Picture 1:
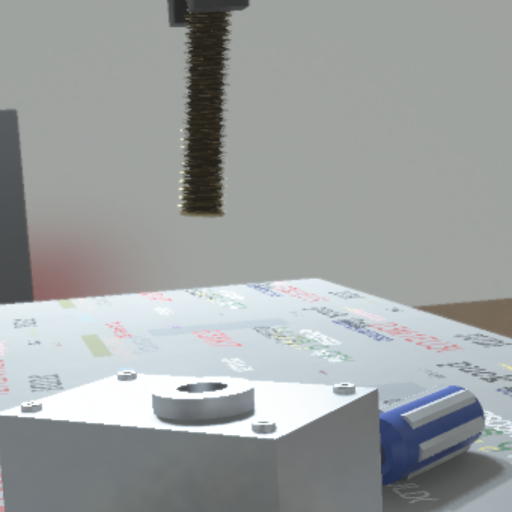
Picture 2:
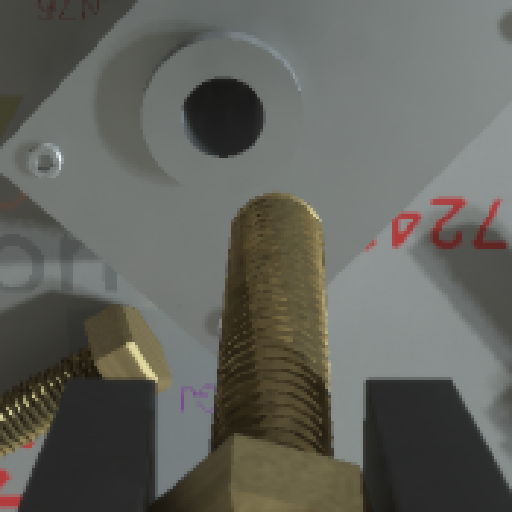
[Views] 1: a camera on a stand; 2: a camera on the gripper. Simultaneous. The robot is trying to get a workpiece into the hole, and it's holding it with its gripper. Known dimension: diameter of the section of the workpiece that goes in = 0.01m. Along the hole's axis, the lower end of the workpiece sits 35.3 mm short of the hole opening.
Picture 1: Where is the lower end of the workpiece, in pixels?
(201, 215)

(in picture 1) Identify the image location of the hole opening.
(202, 387)

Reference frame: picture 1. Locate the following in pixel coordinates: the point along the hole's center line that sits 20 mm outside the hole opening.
(196, 292)

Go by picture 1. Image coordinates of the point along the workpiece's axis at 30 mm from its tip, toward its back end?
(206, 66)

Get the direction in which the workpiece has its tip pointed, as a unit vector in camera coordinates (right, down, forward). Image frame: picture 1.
[-0.03, 0.98, 0.21]

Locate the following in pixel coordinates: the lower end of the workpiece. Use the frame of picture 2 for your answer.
(277, 232)

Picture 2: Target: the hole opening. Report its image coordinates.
(223, 117)

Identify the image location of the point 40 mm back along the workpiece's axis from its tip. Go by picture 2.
(270, 449)

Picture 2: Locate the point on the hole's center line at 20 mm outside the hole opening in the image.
(224, 162)

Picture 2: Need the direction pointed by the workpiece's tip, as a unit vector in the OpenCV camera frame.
[0.06, -0.30, 0.95]

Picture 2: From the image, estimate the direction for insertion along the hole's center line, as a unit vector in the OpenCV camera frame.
[0.00, -0.22, 0.98]

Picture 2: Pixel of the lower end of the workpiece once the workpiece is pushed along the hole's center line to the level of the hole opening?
(264, 140)

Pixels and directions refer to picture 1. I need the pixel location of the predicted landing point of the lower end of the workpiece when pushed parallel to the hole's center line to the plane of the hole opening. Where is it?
(212, 381)

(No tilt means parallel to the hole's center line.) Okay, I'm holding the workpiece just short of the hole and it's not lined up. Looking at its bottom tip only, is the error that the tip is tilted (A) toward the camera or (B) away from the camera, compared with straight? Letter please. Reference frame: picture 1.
B

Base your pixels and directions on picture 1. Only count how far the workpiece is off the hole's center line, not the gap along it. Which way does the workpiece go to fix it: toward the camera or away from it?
Toward the camera, 6.0 mm.

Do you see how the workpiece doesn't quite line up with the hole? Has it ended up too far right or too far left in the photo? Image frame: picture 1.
It's ended up too far right.

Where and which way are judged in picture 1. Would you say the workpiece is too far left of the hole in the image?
No

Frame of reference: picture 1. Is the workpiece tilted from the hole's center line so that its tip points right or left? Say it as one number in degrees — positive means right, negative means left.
-6

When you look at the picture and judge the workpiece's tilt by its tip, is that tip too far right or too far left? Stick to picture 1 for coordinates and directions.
The tip is too far left.

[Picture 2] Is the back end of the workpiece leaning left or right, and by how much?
Left, 4°

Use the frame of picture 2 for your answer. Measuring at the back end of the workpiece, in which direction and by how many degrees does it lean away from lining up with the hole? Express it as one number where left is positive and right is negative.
+4°
